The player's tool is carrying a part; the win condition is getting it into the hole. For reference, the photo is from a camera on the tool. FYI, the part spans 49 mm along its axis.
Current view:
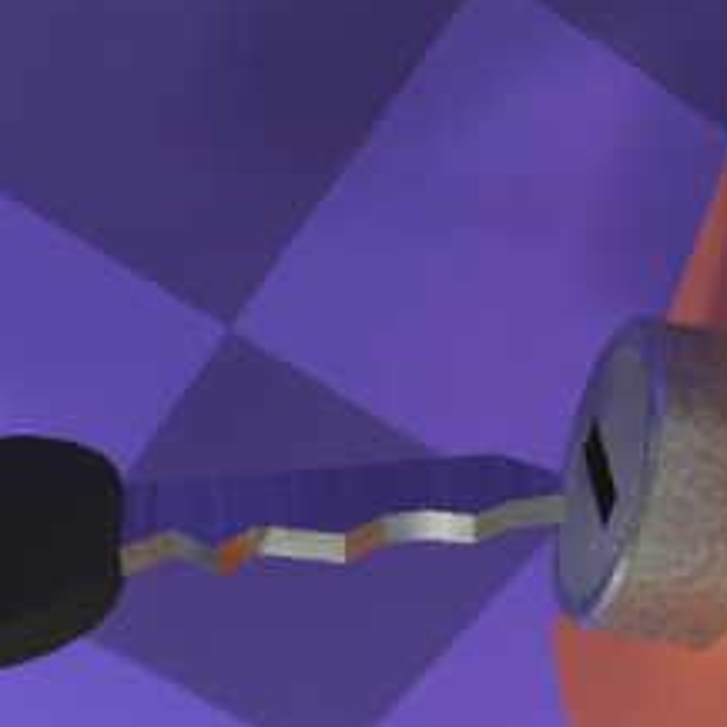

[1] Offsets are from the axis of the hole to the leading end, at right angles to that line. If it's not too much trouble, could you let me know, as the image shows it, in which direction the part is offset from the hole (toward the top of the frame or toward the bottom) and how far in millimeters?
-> Toward the bottom of the frame, 1.9 mm
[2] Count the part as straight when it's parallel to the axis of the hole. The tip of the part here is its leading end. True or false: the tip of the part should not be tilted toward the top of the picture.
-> True
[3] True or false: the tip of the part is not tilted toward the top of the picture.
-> False
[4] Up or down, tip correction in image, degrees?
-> Down 15°
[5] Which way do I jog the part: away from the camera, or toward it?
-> toward
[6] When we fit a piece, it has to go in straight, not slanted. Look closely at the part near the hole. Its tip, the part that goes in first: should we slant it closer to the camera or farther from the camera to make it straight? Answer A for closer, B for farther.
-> B
